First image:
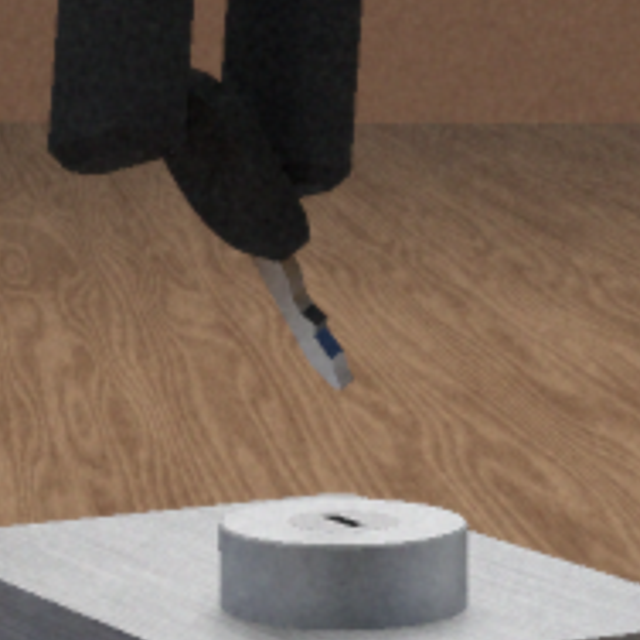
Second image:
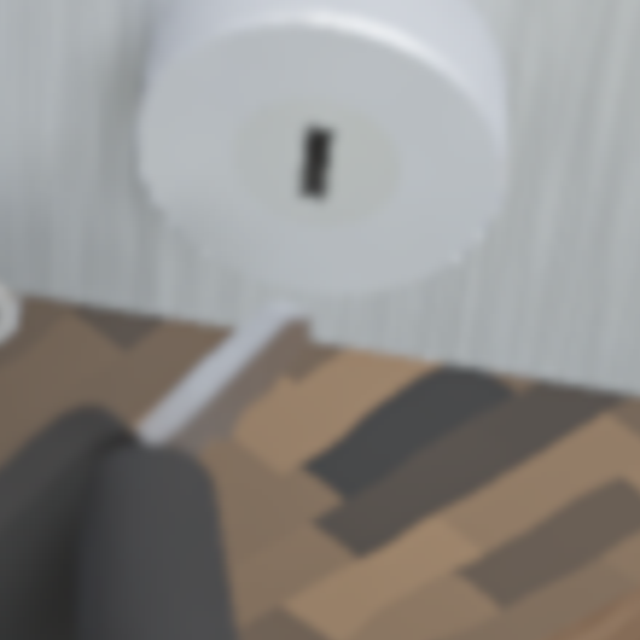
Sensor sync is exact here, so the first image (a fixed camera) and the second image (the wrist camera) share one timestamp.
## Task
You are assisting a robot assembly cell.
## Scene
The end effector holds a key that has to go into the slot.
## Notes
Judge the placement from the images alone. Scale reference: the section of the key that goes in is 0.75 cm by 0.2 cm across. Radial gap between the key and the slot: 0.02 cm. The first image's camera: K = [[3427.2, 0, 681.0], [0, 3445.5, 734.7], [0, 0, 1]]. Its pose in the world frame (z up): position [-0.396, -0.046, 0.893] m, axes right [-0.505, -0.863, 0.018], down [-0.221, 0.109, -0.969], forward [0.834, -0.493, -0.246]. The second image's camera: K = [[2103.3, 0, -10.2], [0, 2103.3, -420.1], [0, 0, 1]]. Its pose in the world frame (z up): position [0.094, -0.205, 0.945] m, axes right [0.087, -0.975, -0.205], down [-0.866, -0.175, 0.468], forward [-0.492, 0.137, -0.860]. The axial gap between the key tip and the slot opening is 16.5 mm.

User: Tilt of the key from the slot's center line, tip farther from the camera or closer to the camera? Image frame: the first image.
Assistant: Farther
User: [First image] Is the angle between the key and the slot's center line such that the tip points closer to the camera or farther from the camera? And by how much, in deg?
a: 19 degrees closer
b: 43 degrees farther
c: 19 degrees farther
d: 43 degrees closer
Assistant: c
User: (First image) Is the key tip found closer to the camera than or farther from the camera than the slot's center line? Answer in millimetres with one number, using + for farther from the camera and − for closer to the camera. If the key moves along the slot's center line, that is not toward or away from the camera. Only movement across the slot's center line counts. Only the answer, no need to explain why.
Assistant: 0
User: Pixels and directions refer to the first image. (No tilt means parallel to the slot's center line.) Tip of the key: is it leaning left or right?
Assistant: Right.
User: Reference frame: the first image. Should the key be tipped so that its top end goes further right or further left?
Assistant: right
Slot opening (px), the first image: (343, 521)
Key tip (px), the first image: (343, 383)
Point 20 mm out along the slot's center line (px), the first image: (342, 353)
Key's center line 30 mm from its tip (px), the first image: (224, 170)
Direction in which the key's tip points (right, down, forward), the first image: [0.40, 0.75, 0.53]
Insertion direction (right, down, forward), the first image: [-0.02, 0.97, 0.25]
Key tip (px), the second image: (299, 321)
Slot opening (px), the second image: (316, 162)
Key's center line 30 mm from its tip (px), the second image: (24, 593)
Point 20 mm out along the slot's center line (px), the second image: (296, 357)
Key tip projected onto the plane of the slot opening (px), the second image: (315, 163)
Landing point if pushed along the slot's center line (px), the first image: (344, 521)
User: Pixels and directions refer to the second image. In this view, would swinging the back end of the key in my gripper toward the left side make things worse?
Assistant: Yes
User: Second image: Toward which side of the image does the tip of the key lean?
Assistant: Right
